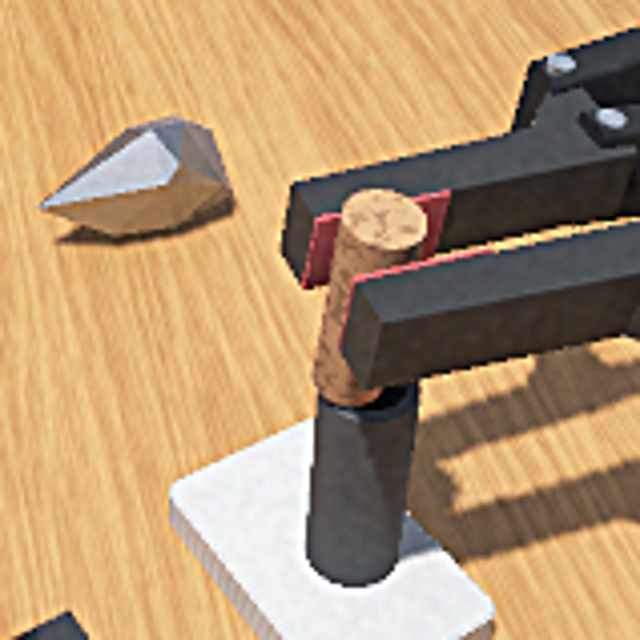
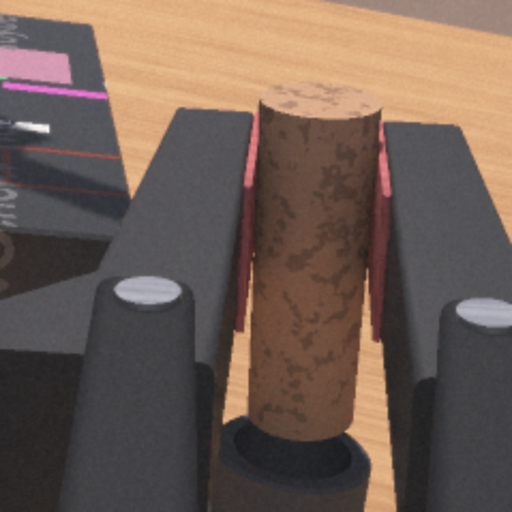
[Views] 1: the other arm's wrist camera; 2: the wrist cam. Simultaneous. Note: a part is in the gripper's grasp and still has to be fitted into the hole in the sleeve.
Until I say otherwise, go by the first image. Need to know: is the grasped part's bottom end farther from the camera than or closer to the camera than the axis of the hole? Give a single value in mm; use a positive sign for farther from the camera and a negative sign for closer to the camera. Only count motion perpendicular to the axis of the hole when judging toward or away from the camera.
-2
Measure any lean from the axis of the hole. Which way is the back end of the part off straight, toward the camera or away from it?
Toward the camera, by 4°.
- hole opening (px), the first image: (370, 383)
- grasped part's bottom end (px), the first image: (347, 378)
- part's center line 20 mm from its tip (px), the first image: (368, 286)
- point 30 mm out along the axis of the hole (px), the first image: (386, 230)
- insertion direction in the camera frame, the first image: [-0.04, 0.82, 0.57]
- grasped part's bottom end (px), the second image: (300, 413)
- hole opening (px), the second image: (292, 448)
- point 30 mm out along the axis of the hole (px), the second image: (342, 160)
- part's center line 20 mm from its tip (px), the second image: (312, 228)
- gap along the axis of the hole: 2 mm
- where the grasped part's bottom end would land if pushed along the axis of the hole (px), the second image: (297, 430)
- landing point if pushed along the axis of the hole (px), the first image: (346, 387)
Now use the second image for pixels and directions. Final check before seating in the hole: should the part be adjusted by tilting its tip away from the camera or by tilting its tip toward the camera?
It should be adjusted by tilting its tip 3° toward the camera.
